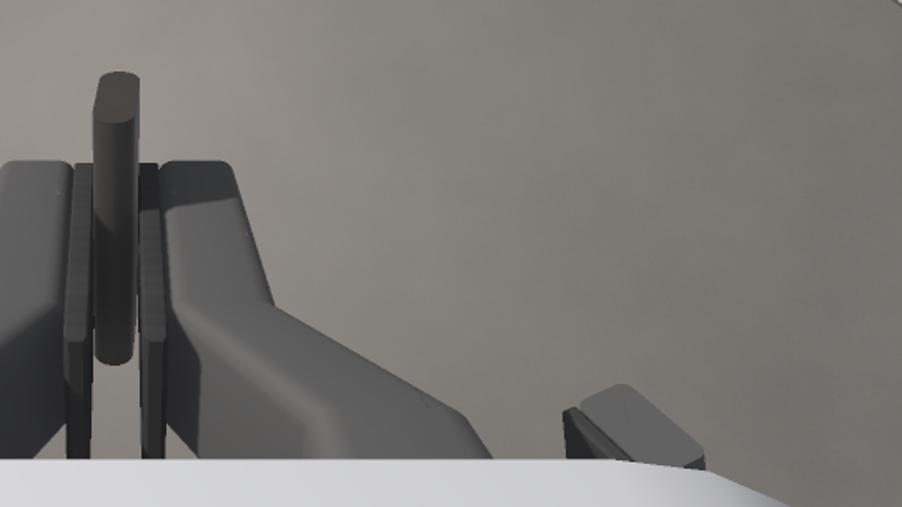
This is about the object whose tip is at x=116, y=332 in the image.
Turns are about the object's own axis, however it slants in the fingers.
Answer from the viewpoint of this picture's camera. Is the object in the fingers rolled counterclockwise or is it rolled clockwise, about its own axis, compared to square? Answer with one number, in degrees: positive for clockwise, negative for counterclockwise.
4

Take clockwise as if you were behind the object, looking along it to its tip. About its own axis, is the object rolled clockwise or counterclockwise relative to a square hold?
Clockwise

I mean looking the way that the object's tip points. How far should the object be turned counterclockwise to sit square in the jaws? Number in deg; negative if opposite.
4

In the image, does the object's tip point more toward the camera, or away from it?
Away
